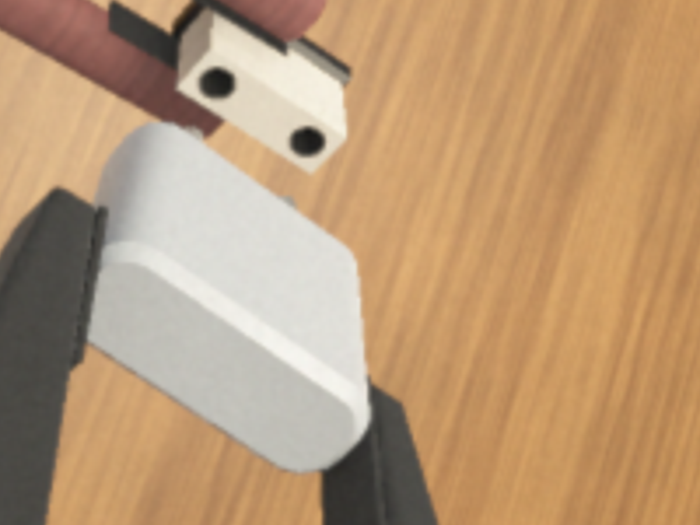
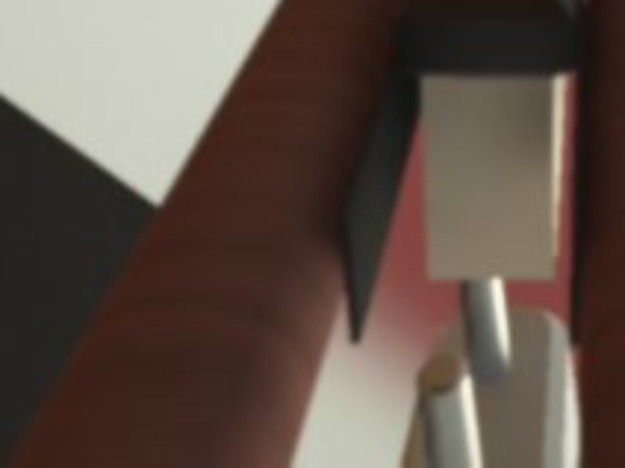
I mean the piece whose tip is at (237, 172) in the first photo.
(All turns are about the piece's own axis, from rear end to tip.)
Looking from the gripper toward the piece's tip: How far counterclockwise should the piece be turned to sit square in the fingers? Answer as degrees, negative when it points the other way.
-2

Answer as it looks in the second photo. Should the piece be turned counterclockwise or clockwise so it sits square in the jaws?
counterclockwise

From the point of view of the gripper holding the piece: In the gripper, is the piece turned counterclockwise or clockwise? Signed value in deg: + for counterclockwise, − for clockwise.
2

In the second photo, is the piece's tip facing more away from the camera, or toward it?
toward
